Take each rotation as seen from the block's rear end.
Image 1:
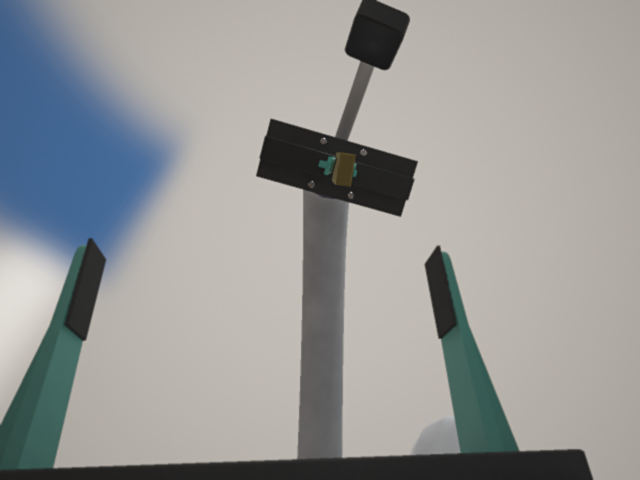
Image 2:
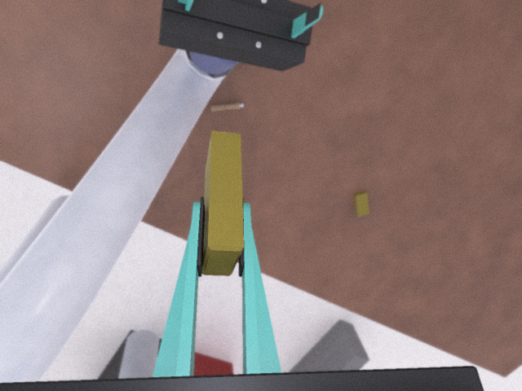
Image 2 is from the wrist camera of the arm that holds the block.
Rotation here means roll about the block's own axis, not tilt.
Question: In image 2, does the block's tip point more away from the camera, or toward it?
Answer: away
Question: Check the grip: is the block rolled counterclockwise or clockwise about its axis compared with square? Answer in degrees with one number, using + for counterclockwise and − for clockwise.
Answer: -7
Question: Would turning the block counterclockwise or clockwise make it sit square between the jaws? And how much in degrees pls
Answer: counterclockwise, 7 degrees
